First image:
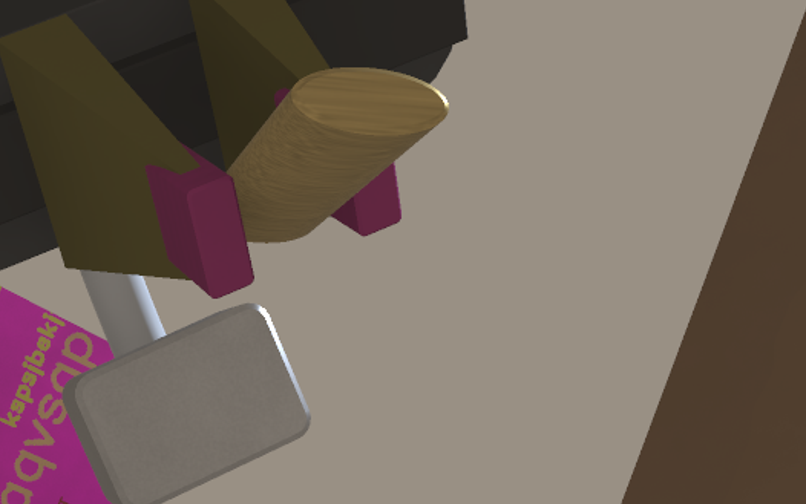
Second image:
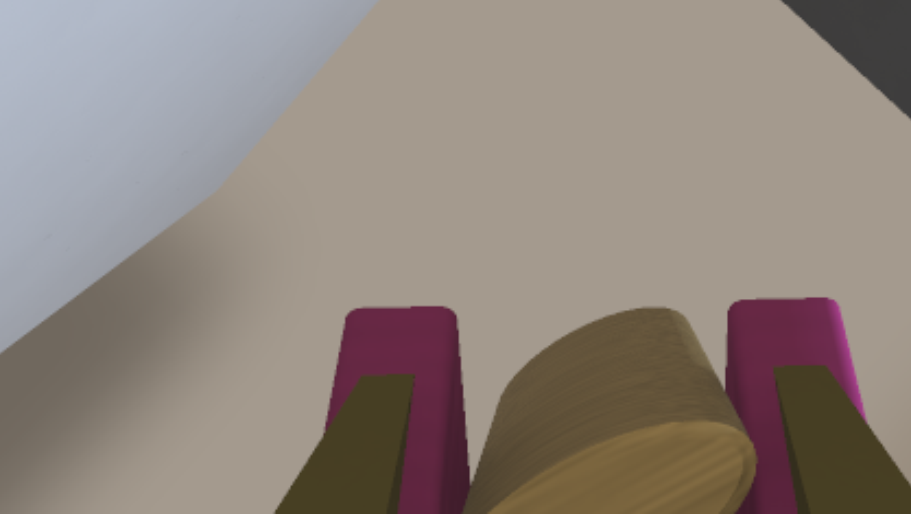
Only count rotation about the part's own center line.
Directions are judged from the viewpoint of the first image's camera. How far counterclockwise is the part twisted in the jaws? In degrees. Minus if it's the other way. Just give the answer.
-26.1
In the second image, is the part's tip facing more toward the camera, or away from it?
Away
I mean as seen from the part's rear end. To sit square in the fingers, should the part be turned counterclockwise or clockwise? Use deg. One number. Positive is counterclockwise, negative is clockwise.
-26.1
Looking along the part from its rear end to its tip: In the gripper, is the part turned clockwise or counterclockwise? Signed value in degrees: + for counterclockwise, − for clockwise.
26.1
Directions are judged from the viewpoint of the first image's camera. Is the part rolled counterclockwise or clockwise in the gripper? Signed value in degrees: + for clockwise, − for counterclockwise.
26.1
